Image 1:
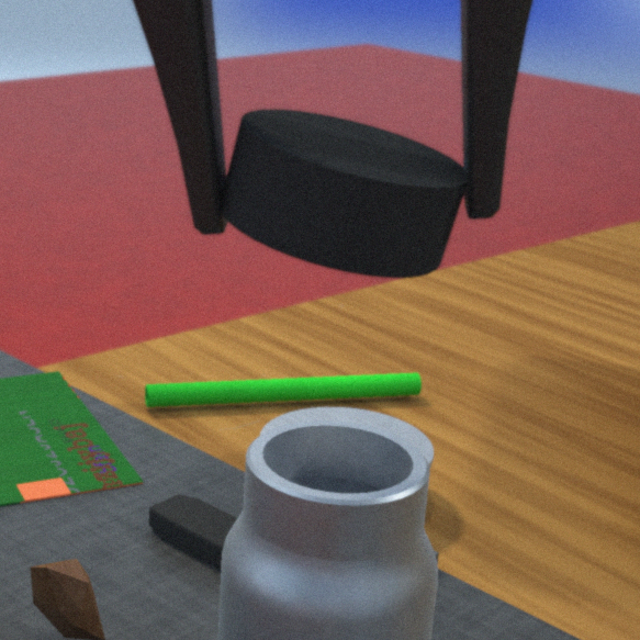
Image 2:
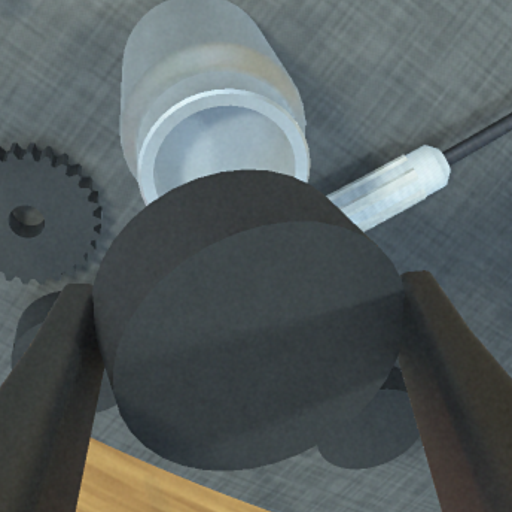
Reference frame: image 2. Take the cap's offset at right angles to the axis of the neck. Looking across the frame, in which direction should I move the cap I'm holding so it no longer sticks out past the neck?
To the right.

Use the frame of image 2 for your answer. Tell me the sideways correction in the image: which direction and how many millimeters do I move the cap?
Right, 4.2 mm

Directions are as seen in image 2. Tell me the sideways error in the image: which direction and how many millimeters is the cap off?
Left, 4.2 mm

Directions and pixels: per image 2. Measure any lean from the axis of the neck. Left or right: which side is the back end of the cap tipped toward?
Right

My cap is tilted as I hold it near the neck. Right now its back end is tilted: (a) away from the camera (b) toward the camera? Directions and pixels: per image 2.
a

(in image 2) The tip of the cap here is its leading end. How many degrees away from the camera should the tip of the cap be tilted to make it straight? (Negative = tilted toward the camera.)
2°

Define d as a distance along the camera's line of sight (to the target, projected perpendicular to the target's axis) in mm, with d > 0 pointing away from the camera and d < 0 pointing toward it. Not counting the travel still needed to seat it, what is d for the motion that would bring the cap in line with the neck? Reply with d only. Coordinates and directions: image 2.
1.5

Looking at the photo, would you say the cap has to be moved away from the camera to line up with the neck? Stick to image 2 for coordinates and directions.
Yes
